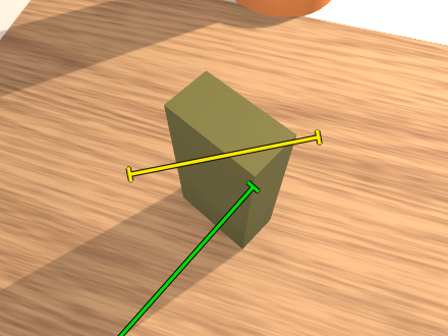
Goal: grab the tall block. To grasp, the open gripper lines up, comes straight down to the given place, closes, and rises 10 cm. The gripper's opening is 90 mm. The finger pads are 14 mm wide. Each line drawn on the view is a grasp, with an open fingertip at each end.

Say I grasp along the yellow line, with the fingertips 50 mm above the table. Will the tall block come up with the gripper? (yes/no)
yes
